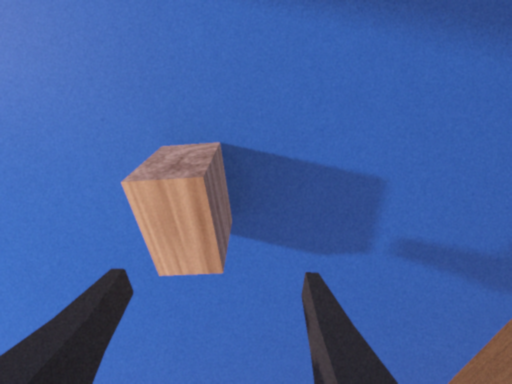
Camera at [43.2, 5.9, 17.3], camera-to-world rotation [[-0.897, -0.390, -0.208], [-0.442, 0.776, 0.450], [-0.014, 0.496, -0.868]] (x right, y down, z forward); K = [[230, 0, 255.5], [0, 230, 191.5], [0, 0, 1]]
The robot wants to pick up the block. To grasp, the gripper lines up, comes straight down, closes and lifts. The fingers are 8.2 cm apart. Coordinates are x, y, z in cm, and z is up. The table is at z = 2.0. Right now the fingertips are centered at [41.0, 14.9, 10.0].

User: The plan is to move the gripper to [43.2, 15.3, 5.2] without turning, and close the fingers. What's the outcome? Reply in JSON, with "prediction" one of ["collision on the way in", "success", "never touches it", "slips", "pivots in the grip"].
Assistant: {"prediction": "success"}

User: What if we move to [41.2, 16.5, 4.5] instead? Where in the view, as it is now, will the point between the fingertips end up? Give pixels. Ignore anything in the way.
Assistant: [217, 229]

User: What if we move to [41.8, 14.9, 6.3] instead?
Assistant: [213, 227]

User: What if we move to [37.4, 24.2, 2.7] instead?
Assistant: [228, 288]

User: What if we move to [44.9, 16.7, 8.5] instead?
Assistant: [139, 256]
